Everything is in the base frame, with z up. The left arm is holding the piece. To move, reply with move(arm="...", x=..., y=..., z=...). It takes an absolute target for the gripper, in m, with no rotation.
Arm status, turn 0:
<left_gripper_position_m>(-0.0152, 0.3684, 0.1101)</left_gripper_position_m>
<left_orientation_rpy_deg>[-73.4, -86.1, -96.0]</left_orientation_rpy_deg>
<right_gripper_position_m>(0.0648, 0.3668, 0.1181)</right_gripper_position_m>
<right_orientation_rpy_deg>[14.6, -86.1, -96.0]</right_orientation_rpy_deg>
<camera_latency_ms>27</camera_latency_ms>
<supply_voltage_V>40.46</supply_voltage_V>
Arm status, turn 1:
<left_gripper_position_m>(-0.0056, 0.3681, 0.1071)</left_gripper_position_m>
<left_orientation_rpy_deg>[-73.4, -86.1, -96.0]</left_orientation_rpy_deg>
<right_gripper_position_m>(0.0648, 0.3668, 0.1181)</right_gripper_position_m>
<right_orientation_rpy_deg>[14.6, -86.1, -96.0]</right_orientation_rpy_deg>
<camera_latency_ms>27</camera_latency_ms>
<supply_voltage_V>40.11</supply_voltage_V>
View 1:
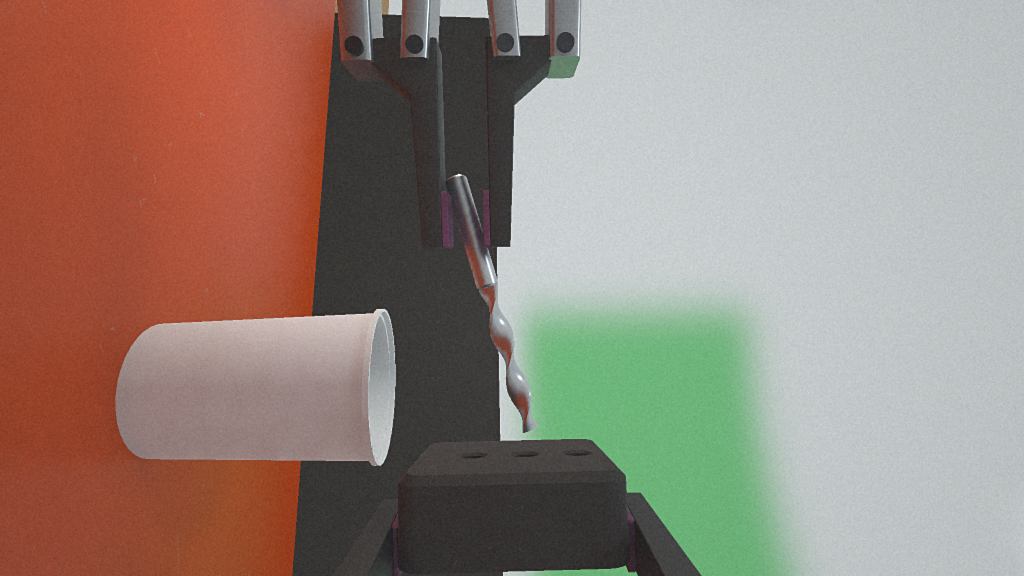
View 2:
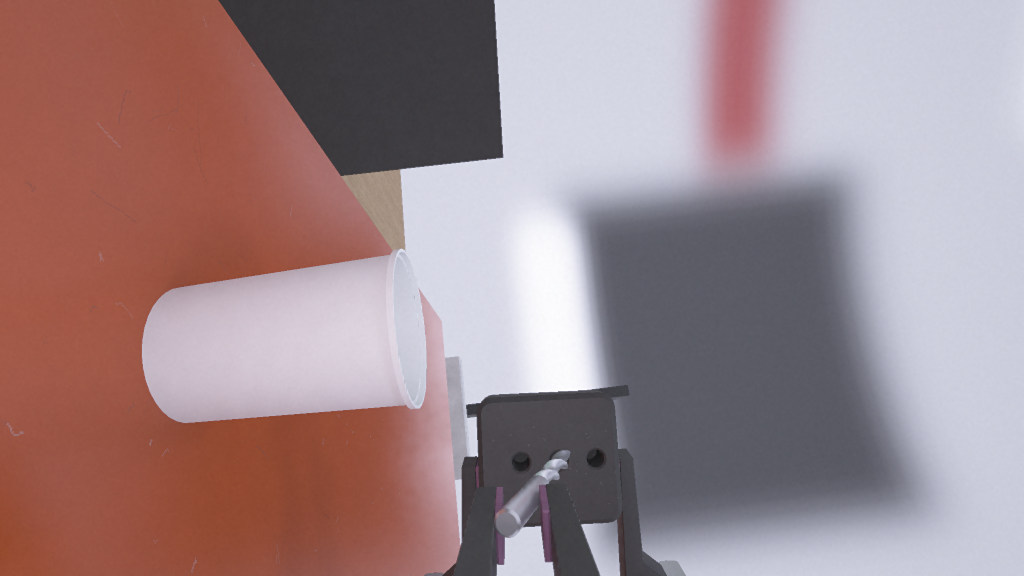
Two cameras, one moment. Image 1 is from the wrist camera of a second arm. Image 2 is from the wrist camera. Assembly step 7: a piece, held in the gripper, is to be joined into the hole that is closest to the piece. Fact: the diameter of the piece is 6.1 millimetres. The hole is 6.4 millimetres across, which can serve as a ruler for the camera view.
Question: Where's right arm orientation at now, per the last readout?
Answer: [14.6, -86.1, -96.0]

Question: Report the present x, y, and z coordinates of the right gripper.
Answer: (0.0648, 0.3668, 0.1181)
